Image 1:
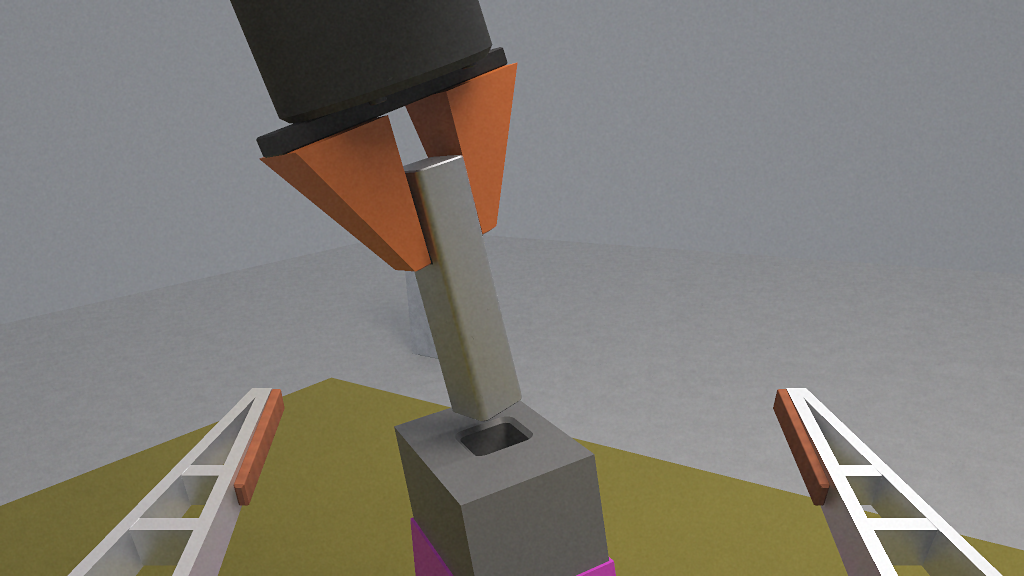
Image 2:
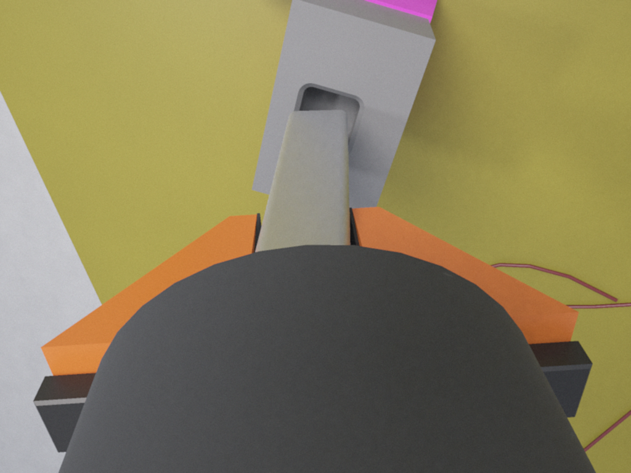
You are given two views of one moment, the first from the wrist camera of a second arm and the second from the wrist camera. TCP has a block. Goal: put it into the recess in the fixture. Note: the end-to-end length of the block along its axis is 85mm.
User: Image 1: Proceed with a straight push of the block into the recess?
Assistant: No. Tilt the block's back end 4° to the right, pivoting on its tip. Turn it 17° clockwise, as seen from its back end. Shift the block 2 mm nearer to the camera. Then slide it straight in.
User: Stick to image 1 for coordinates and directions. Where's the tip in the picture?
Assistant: [487, 405]
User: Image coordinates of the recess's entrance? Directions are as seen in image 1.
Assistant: [493, 435]
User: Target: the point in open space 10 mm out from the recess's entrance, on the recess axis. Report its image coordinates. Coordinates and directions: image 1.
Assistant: [488, 408]
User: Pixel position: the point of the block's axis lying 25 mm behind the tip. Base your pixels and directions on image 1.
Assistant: [470, 338]
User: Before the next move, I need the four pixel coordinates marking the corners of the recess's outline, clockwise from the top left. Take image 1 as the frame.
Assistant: [457, 434], [507, 417], [531, 436], [478, 455]
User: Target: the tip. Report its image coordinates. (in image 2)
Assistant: [318, 138]
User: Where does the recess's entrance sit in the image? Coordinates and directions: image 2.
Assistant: [325, 121]
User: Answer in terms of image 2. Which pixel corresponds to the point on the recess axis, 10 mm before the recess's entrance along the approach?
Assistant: [322, 131]
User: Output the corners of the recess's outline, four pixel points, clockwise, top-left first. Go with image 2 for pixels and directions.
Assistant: [304, 86], [361, 102], [345, 155], [291, 139]
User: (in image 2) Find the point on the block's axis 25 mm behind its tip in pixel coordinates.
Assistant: [315, 170]
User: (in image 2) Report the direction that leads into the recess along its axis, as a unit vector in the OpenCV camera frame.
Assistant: [0.12, -0.51, 0.85]
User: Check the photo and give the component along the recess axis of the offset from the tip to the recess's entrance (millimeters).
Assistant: 10
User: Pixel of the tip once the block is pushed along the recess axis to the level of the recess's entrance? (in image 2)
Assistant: [322, 127]
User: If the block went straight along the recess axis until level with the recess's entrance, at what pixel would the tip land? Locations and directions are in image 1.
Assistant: [492, 432]
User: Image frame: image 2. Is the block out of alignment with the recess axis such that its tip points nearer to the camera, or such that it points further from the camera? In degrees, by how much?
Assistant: 0°
